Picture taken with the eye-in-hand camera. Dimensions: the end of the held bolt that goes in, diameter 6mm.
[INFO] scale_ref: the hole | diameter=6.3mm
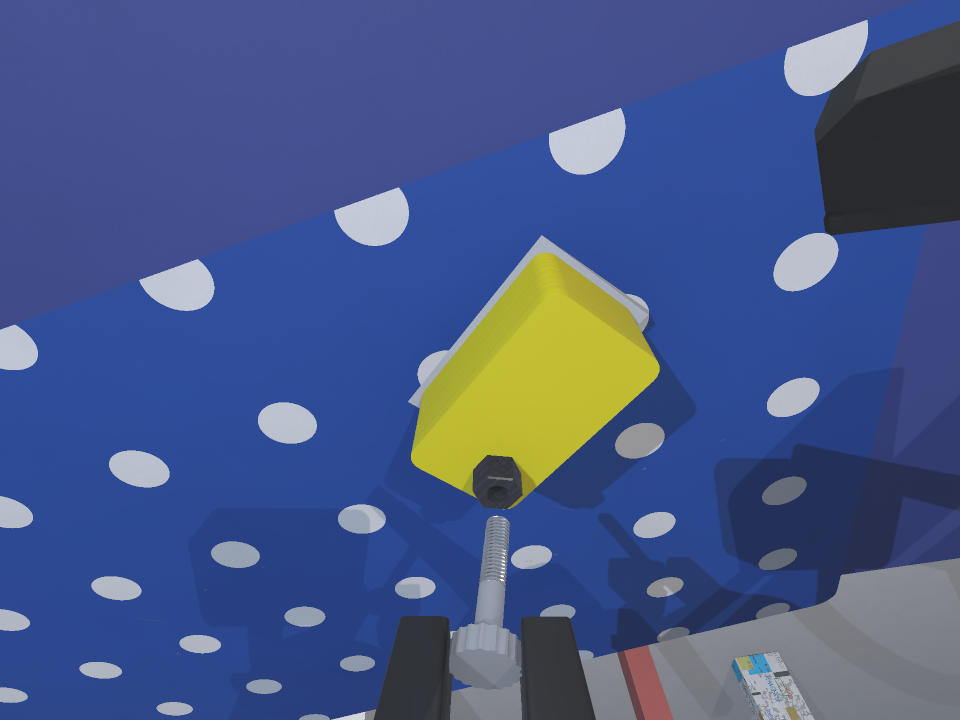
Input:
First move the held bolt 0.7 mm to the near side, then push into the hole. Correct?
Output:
No. Tilt the held bolt's back end 5° right, pivoting on its leading end. Then make that move, and guide it straight in.
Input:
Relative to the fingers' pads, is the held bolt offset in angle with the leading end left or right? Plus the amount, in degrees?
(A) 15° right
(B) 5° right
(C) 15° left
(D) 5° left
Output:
B
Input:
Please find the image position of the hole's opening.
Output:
[497, 494]
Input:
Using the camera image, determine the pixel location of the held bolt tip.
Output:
[498, 523]
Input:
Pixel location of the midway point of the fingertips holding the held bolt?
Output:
[485, 646]
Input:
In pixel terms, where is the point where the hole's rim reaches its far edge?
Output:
[497, 502]
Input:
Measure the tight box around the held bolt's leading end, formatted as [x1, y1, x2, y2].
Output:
[486, 515, 509, 531]
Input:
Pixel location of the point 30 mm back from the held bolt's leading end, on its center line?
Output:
[486, 643]
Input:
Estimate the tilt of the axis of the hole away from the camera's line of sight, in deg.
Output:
47°
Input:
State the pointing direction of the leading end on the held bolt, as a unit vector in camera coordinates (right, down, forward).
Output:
[0.11, -0.51, 0.85]
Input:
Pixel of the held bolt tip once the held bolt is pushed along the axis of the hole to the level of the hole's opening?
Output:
[497, 496]
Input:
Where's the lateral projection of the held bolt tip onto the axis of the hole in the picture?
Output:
[498, 521]
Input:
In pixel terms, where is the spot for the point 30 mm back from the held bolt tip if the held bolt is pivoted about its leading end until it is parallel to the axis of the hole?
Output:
[501, 645]
